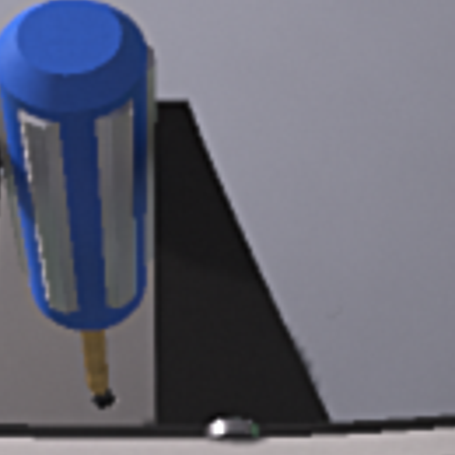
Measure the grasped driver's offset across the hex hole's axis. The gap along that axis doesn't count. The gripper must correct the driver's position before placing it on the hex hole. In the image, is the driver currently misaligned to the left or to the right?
To the left
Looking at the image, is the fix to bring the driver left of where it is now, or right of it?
The fix is to bring it right.
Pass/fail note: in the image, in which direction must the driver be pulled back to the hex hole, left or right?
Right
